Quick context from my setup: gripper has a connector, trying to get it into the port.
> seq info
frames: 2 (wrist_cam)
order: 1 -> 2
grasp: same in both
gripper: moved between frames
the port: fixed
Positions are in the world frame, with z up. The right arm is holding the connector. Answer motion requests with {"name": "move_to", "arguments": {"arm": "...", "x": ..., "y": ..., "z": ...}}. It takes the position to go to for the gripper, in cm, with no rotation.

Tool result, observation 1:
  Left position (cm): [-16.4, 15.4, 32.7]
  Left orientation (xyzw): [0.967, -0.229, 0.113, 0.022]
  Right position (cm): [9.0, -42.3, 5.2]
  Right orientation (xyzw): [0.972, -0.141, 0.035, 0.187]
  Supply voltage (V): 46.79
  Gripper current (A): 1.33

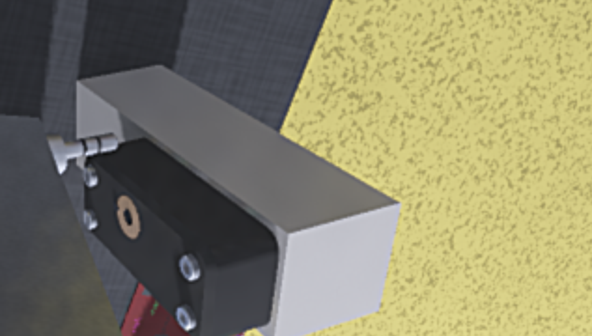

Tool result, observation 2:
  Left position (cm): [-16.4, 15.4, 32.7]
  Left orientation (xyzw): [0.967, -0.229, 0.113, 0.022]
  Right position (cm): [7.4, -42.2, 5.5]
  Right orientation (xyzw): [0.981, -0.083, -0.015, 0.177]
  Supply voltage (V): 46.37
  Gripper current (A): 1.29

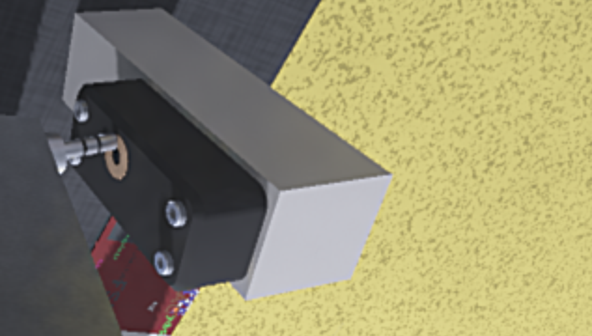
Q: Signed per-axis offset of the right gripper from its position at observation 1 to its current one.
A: [-1.6, 0.1, 0.3]

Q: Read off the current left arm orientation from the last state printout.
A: [0.967, -0.229, 0.113, 0.022]

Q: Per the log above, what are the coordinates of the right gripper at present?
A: [7.4, -42.2, 5.5]
